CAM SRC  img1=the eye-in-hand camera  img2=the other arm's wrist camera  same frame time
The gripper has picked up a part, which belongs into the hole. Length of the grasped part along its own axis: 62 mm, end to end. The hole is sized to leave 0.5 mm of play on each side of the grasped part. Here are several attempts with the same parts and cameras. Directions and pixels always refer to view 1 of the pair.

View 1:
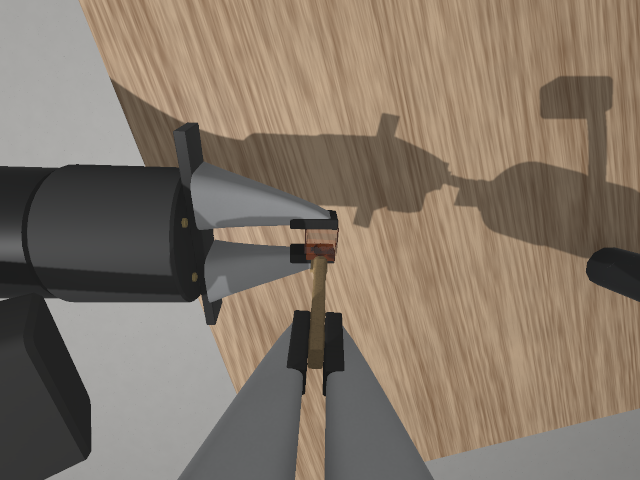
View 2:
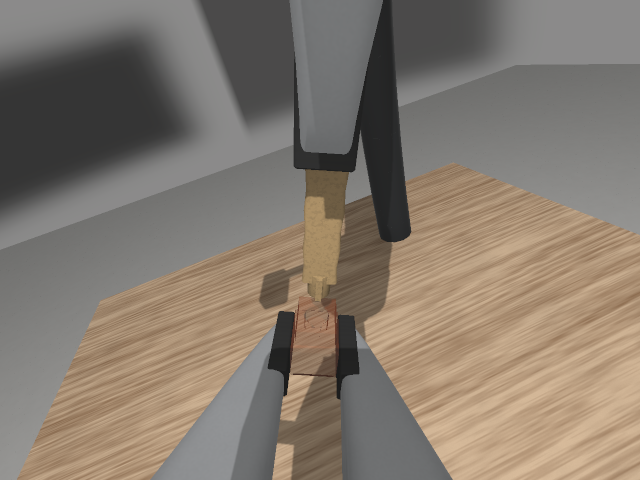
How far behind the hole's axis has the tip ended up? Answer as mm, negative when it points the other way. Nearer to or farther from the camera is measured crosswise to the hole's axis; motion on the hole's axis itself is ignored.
0.0
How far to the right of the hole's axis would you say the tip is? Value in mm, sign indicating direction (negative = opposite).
0.0
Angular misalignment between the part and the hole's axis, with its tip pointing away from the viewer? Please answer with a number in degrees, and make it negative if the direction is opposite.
0.0
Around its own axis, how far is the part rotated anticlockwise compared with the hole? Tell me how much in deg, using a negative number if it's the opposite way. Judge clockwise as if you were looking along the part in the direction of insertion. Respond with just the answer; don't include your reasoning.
0.0

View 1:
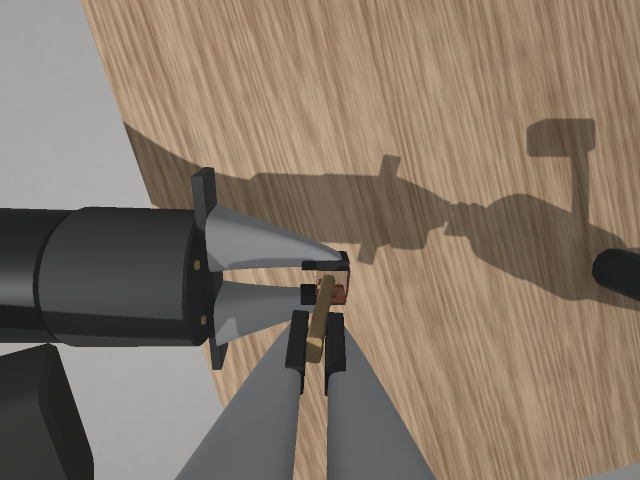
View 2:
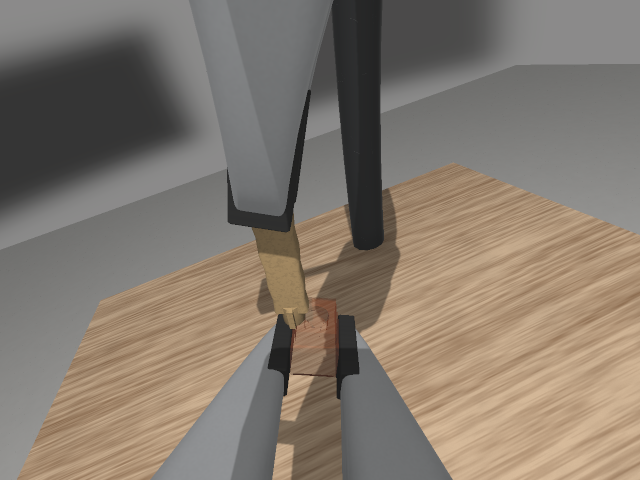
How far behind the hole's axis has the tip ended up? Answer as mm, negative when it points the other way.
-7.7
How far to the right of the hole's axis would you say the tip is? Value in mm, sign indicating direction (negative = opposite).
-2.1
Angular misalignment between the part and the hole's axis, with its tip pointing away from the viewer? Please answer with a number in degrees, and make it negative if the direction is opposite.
8.3
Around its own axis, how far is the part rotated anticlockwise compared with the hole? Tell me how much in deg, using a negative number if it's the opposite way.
0.0

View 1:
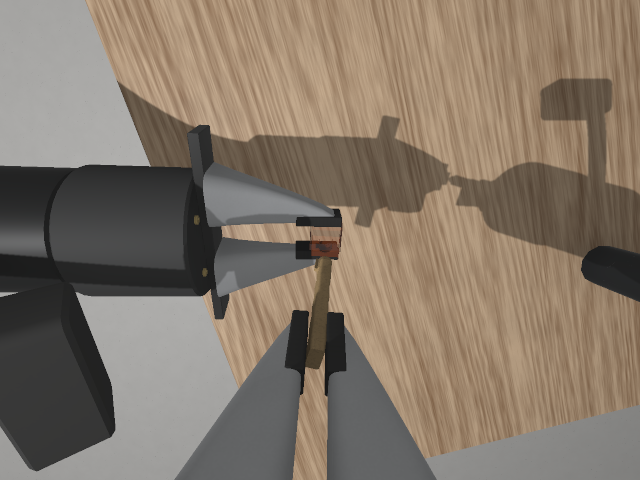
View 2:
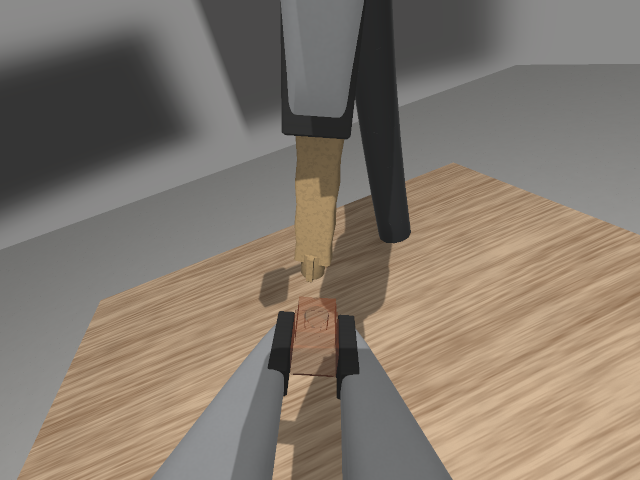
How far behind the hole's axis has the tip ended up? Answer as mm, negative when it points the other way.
-2.3
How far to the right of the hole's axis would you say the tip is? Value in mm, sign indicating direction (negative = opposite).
-0.1
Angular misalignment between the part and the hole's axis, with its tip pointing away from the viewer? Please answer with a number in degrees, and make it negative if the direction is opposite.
-0.1
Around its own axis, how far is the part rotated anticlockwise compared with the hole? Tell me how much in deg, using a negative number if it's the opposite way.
-10.4

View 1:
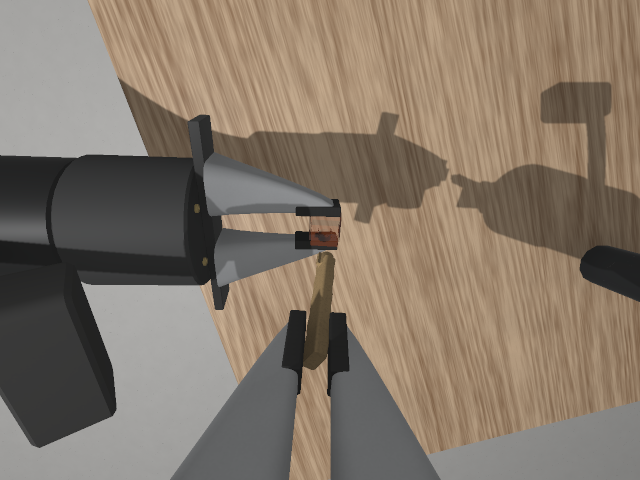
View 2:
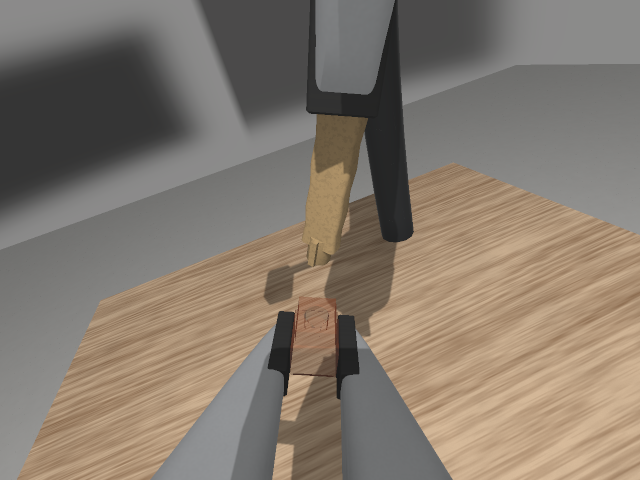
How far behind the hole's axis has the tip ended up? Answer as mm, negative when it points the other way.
-0.7
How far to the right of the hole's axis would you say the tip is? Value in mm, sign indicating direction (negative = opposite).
1.3
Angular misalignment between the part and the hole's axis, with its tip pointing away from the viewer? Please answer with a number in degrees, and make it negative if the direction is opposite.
-4.2
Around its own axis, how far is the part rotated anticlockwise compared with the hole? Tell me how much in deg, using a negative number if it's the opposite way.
-27.6

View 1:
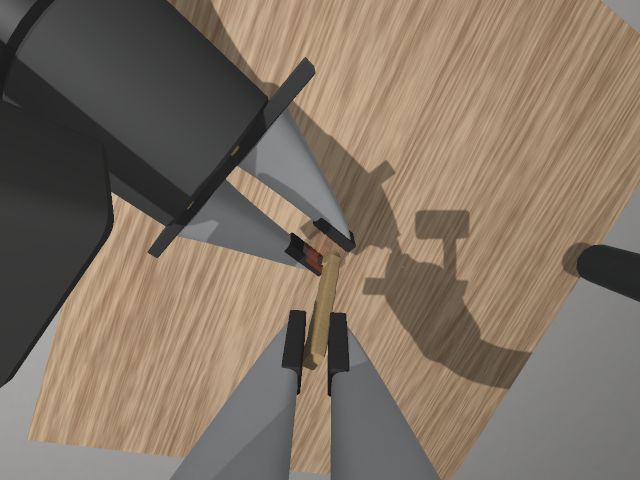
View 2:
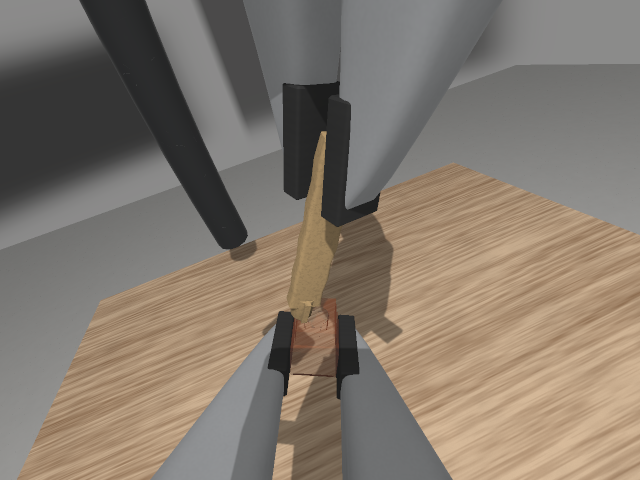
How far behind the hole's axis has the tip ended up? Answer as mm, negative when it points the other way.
-4.0
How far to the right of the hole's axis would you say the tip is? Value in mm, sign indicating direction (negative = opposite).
3.9
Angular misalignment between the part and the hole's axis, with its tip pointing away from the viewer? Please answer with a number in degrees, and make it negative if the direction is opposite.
-4.3
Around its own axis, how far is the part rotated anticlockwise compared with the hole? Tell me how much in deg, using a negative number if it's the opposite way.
17.4
